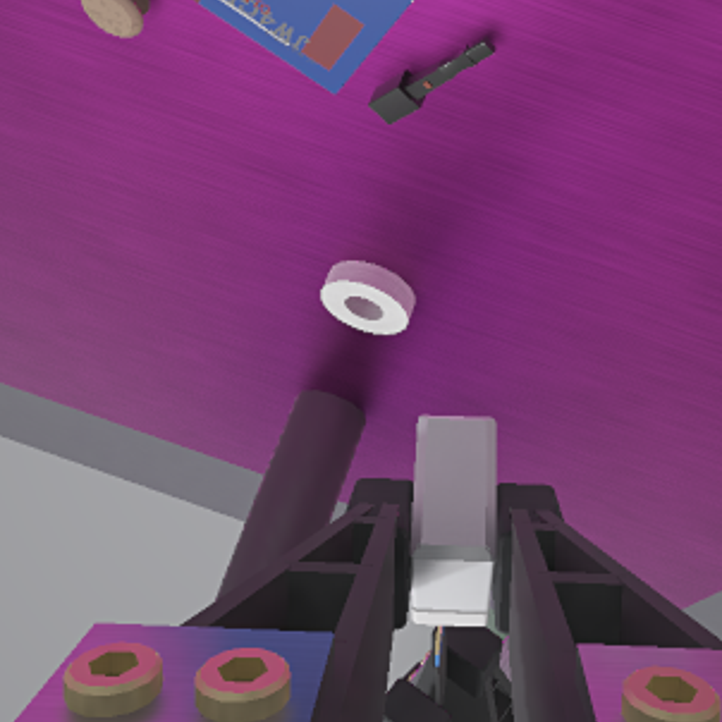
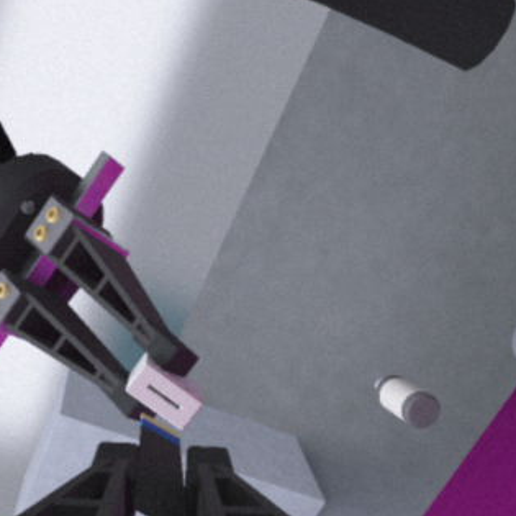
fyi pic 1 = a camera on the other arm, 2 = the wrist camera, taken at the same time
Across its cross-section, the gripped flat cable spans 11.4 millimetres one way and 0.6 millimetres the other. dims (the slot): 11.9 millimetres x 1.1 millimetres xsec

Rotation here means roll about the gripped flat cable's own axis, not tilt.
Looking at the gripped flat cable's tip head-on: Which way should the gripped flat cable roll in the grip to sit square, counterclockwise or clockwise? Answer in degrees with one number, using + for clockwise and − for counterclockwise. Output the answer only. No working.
28
